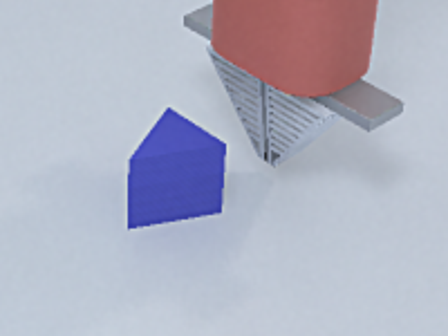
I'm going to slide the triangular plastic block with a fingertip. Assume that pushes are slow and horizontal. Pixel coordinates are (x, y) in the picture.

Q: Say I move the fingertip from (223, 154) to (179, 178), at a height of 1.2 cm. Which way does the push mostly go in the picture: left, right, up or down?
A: left

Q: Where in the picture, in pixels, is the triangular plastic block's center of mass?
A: (173, 171)

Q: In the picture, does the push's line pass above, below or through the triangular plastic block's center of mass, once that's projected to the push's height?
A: Through it

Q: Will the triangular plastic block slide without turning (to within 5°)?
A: Yes
